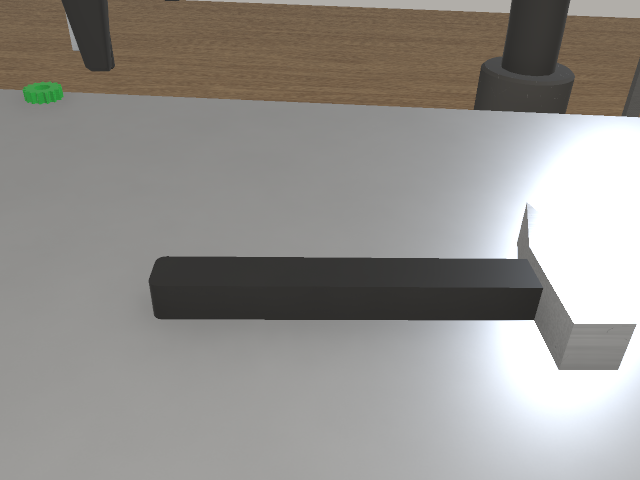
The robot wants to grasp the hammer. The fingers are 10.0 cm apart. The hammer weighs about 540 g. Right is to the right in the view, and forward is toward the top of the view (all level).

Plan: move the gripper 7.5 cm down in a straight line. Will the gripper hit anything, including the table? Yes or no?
No
